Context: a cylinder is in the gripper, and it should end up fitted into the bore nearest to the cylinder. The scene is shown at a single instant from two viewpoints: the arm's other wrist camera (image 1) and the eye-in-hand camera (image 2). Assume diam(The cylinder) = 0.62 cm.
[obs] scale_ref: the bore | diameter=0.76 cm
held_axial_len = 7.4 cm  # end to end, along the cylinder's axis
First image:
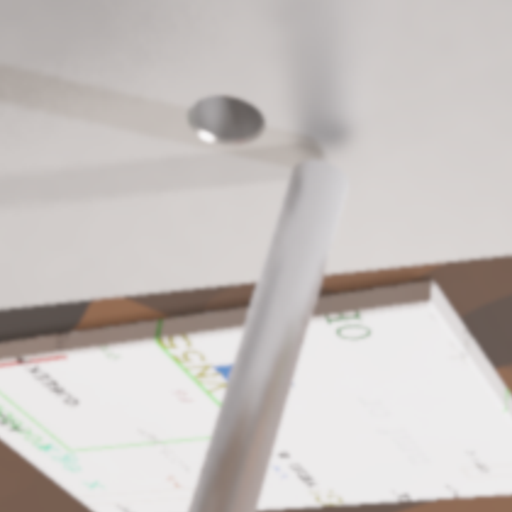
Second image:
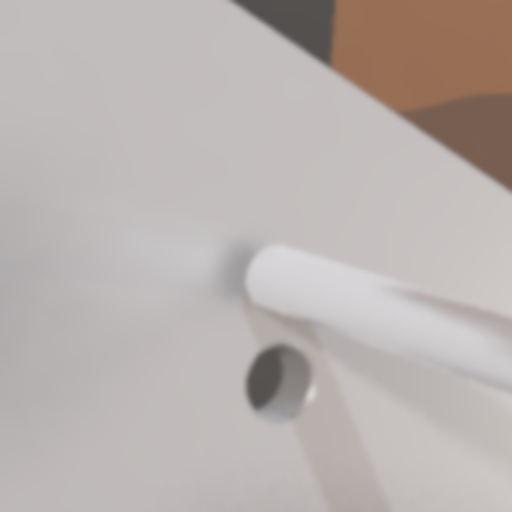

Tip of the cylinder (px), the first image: [320, 179]
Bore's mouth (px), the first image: [226, 120]
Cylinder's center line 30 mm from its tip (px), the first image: [248, 420]
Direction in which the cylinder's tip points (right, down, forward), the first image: [0.29, -0.85, 0.45]
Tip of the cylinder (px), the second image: [273, 276]
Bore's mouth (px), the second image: [281, 382]
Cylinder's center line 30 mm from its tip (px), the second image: [463, 339]
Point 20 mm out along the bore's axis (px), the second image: [392, 408]
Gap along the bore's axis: 0.0028 m
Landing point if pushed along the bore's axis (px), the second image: [259, 274]
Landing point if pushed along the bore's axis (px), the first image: [323, 157]
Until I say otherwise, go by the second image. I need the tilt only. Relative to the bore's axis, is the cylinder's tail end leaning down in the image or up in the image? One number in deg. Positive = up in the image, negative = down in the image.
-5
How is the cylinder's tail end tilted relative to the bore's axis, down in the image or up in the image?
Down
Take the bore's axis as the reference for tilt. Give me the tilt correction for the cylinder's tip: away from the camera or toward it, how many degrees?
Away from the camera, 4°
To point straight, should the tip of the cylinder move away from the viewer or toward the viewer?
away
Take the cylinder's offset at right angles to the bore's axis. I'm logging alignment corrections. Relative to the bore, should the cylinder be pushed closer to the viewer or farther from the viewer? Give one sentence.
It should be pushed farther from the viewer.
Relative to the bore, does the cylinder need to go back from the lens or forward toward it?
Back from the lens, 5.3 mm.
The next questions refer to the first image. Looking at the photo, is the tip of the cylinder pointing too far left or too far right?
It's pointing too far right.
